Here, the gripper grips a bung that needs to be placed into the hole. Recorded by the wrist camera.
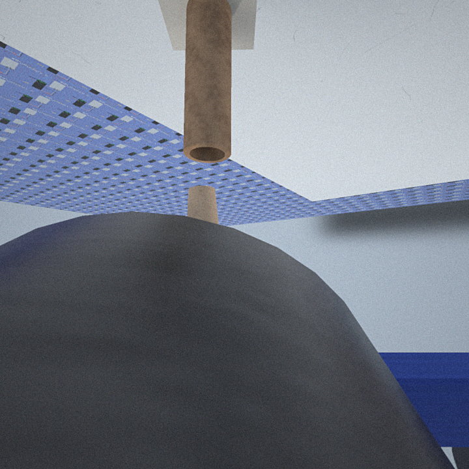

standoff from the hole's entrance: 12 mm
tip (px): [201, 189]
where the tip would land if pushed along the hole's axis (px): [202, 159]
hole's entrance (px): [207, 154]

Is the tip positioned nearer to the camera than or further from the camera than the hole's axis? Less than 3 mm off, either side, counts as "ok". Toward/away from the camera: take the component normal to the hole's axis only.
further

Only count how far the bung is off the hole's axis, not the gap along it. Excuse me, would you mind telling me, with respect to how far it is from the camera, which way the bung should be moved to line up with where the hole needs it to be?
Nearer the camera
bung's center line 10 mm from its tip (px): [202, 215]
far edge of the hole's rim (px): [207, 161]
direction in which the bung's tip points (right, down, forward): [-0.04, -0.99, 0.12]
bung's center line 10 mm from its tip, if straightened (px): [201, 215]
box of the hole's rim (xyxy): [189, 146, 225, 161]

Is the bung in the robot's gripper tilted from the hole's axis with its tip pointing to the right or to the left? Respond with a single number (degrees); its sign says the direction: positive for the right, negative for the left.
-2

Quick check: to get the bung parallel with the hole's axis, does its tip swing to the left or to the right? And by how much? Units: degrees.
2 degrees right
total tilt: 2 degrees
